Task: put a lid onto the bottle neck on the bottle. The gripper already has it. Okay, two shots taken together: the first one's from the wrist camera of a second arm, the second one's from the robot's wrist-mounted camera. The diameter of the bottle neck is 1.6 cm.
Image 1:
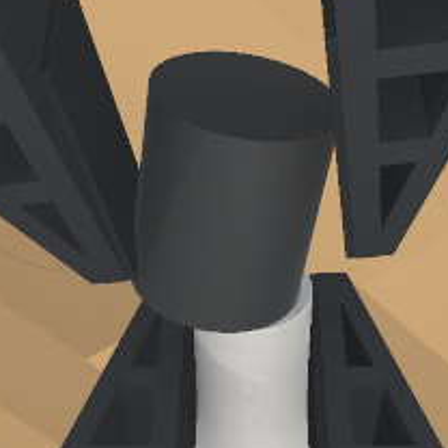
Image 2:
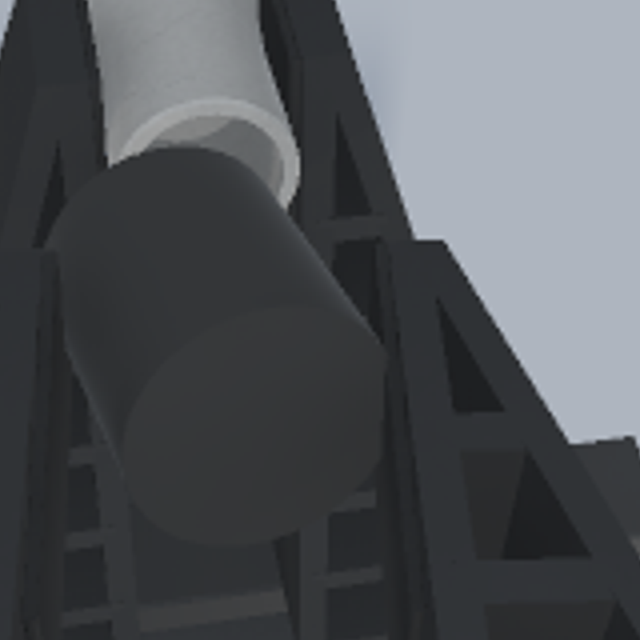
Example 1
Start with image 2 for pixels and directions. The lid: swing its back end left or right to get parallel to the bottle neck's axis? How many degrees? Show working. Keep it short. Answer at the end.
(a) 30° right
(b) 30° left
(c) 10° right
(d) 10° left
Leading end at [163, 257]
20 mm back along its center line: [240, 391]
If it were straight, that would be at [199, 422]
The difference has a component of 47.5 px right
At about 13.45 px/mm, that's 47.5 / 13.45 = 3.5 mm
Its back end leans asin(3.5 / 20) = 10° that way, so its leading end points left
Answer: d
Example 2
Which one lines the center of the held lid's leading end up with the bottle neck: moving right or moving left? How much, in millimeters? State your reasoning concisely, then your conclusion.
Leading end at [163, 257], bottle neck at [208, 179]
Gap along the axis ≈ 5.0 mm
Pushed straight on, it lands at [156, 221]
Its miss has a component of 60.2 px left
Scale that way ≈ 11.74 px/mm
Offset = 60.2 / 11.74 = 5.1 mm
Answer: 5.1 mm right
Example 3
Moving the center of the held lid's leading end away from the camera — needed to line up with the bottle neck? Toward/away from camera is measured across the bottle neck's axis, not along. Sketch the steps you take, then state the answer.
Image 2: leading end at [163, 257], bottle neck at [208, 179]
Image 1: leading end at [214, 279], bottle neck at [251, 287]
Let g be the gap along the axis, d the offset away from image 2's camera, and s the offset to the right in image 2
s ≈ -5.1 mm
In image 2 it looks 5.3 mm out along the axis: 0.6 g + 0.8 d + 0.02 s = 5.3
In image 1 it looks 1.0 mm out along the axis: 0.73 g - 0.68 d + 0.1 s = 1.0
Solving: g = 4.9 mm, d = 3.1 mm
Answer: no
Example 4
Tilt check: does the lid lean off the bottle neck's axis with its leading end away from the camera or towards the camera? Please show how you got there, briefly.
If it were straight, the lid would be seen about 39° from end-on
It's seen about 35° from end-on
Its back end leans 39 - 35 = 4° towards the camera, so its leading end points away from the camera
Answer: away
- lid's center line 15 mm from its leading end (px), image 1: [232, 174]
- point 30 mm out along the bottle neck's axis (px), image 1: [251, 84]
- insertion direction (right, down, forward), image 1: [0.00, 0.71, 0.71]
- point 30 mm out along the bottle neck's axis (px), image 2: [272, 425]
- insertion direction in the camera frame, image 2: [-0.17, -0.63, 0.76]
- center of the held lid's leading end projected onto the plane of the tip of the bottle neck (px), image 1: [215, 308]
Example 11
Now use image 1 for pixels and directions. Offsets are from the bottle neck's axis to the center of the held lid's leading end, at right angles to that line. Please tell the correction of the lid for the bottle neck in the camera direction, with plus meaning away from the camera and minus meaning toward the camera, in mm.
+3.6 mm
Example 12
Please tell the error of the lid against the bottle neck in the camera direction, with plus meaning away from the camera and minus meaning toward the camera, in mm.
-3.6 mm
